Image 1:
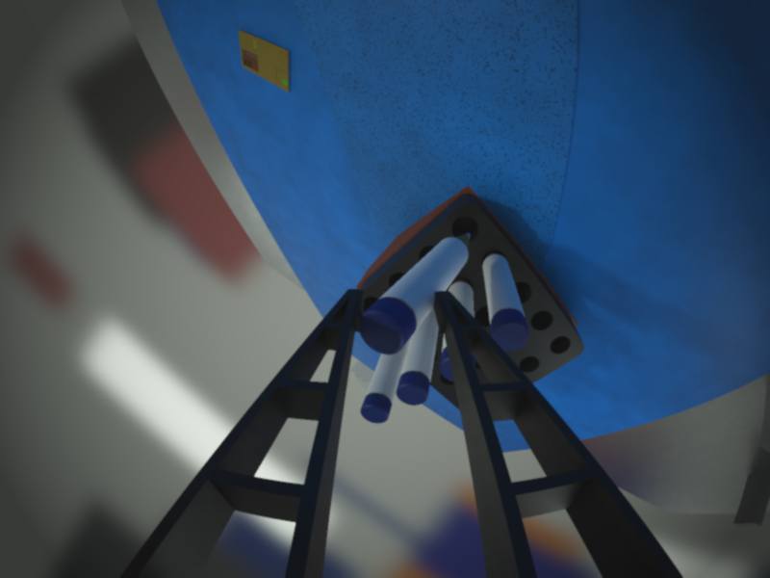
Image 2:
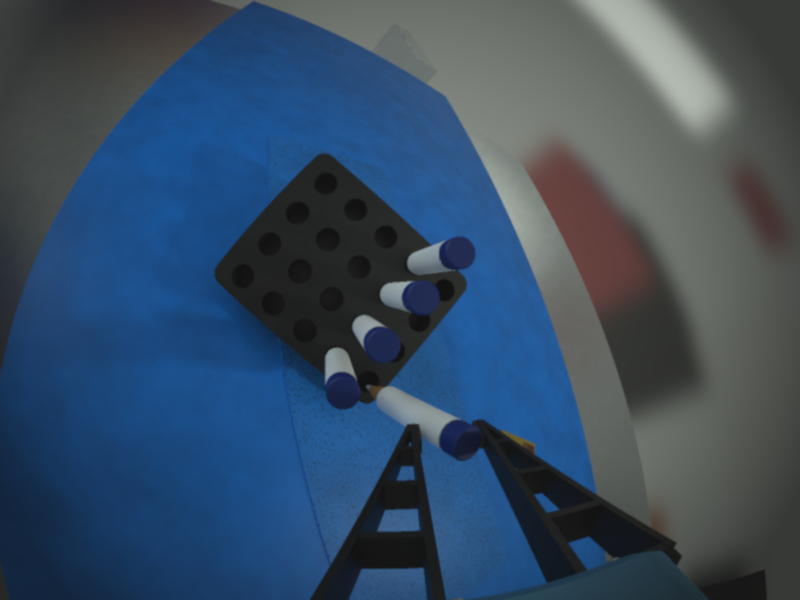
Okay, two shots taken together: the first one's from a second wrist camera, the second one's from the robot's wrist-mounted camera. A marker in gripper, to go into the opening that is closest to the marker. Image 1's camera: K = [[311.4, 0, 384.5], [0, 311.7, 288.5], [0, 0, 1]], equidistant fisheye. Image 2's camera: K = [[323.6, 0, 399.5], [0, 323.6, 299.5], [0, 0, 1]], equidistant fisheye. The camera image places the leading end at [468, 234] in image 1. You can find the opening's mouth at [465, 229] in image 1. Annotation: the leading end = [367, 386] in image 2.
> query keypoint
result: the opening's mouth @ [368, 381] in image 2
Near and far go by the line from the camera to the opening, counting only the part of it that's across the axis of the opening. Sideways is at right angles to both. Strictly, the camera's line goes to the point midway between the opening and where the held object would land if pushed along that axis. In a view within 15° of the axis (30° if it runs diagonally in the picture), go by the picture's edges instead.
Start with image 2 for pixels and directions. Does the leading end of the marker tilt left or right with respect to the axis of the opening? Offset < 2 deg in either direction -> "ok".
Left
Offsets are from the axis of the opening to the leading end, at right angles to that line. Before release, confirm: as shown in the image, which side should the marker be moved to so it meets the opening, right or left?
Right
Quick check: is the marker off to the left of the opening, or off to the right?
It's off to the left.
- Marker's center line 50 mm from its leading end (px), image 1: [446, 260]
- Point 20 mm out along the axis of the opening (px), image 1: [465, 237]
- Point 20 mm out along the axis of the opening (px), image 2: [371, 389]
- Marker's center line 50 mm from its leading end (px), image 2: [396, 403]
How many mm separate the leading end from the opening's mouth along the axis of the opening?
Hard to tell at this size: roughly 4 to 32 mm. A closer look would help.
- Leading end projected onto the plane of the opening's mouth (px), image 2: [365, 382]
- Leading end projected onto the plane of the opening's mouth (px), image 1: [468, 229]
